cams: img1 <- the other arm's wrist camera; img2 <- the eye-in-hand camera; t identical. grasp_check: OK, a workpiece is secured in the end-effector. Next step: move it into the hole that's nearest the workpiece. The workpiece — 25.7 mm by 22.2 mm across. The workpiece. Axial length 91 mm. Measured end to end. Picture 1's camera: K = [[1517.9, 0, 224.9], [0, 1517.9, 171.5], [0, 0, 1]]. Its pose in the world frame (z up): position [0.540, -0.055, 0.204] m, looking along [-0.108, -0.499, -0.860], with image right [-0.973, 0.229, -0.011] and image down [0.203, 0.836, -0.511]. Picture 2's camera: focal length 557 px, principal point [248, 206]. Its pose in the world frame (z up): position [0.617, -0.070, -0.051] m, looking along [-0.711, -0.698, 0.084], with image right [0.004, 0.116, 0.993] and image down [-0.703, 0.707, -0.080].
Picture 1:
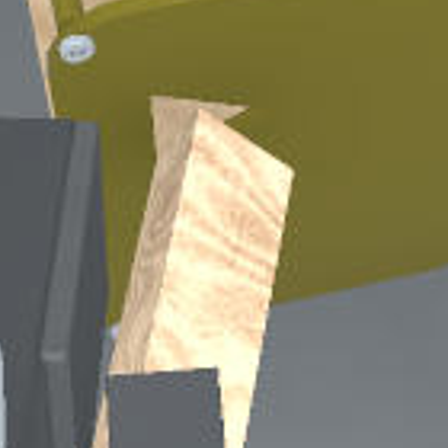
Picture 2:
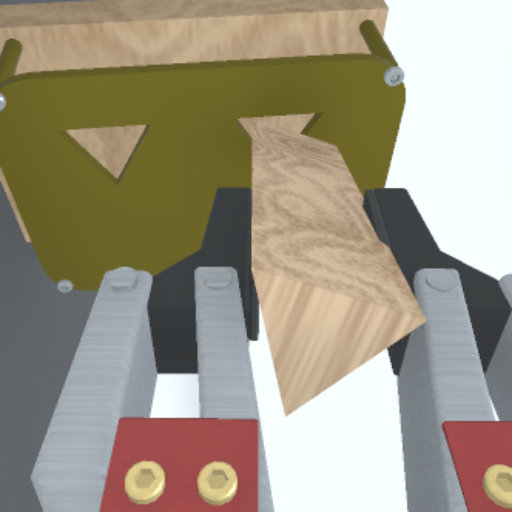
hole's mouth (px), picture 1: [196, 127]
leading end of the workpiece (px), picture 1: [216, 146]
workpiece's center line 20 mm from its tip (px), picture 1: [195, 250]
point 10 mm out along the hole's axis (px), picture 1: [208, 174]
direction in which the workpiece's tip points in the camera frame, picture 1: [0.18, -0.90, 0.40]
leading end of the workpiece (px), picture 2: [285, 155]
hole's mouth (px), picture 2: [277, 136]
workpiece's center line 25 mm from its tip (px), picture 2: [291, 183]
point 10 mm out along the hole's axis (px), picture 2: [282, 158]
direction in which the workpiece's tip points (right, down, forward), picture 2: [0.01, -0.37, 0.93]
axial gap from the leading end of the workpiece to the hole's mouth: 0.58 cm
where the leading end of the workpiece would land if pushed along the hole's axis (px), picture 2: [282, 142]
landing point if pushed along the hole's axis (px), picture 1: [209, 119]
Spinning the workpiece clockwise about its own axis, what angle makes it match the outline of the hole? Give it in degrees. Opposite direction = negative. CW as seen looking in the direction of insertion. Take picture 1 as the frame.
-19
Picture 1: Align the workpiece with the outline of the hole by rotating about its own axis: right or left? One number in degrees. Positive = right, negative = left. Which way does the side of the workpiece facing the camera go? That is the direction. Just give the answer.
-19
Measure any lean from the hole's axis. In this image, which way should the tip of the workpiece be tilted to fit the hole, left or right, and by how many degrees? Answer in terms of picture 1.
Left, 24 degrees
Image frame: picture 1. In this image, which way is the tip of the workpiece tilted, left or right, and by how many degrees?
Right, 24 degrees
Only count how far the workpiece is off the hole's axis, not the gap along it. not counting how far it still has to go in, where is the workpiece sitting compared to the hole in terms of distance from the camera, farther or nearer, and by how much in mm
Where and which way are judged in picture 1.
nearer, 1.4 mm
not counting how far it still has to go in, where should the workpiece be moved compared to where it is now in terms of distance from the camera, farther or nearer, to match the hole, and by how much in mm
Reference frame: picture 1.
farther, 1.4 mm
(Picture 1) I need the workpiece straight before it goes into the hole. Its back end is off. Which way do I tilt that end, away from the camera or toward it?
Toward the camera.
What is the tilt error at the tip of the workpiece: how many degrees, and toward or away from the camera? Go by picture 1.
4° toward the camera
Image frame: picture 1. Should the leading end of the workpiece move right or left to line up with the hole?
left
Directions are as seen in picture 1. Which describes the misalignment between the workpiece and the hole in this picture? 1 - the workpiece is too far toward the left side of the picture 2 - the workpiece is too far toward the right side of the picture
2
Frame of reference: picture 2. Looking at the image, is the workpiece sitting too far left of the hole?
No
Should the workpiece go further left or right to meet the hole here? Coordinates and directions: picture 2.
left
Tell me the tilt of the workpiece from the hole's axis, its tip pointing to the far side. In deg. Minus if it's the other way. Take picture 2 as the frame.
25
